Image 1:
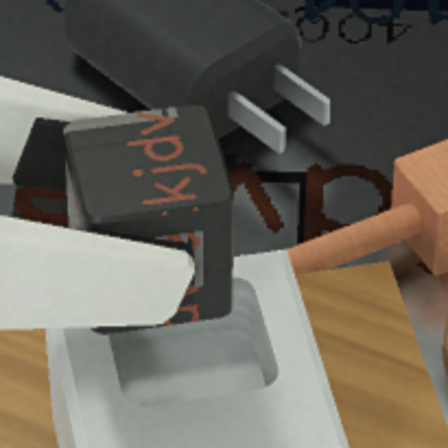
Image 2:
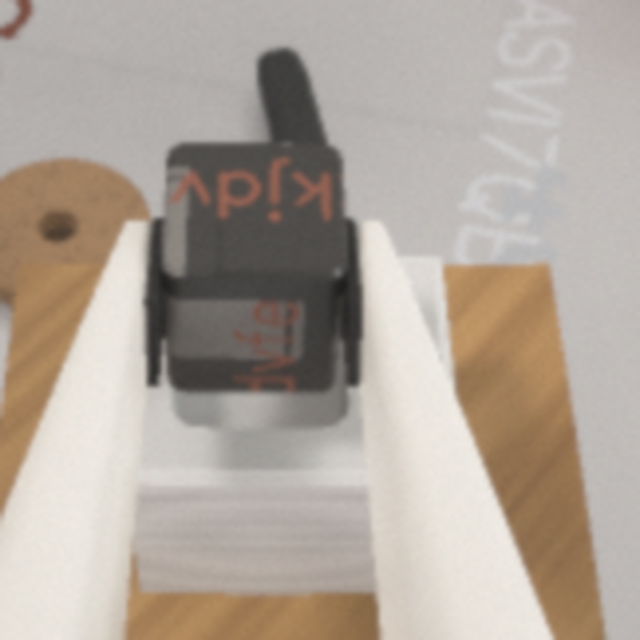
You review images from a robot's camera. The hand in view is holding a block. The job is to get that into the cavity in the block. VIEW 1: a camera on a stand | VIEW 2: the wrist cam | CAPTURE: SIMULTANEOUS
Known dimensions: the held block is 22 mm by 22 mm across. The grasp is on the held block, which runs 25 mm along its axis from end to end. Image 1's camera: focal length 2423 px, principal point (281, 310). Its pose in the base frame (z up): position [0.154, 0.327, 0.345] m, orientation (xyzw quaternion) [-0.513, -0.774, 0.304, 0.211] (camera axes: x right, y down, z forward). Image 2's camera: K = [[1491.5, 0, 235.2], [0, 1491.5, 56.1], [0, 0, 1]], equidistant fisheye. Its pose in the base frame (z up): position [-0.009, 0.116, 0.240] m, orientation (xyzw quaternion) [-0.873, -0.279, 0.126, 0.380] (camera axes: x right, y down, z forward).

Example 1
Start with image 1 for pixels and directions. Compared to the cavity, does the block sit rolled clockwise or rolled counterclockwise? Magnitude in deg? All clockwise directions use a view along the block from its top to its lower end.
0 degrees
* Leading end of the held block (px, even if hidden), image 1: (150, 276)
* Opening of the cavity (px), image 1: (189, 339)
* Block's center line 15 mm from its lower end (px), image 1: (149, 207)
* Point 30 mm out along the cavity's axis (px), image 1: (187, 202)
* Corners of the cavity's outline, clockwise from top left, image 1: (98, 296), (250, 273), (283, 385), (125, 409)
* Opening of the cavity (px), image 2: (260, 355)
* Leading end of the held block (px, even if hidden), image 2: (252, 328)
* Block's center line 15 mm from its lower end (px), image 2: (253, 255)
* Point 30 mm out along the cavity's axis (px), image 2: (261, 218)
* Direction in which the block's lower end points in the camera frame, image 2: [-0.01, 0.74, 0.67]
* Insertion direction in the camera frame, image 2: [0.01, 0.73, 0.68]
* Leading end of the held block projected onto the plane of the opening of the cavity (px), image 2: (252, 388)
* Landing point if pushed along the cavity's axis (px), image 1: (152, 339)
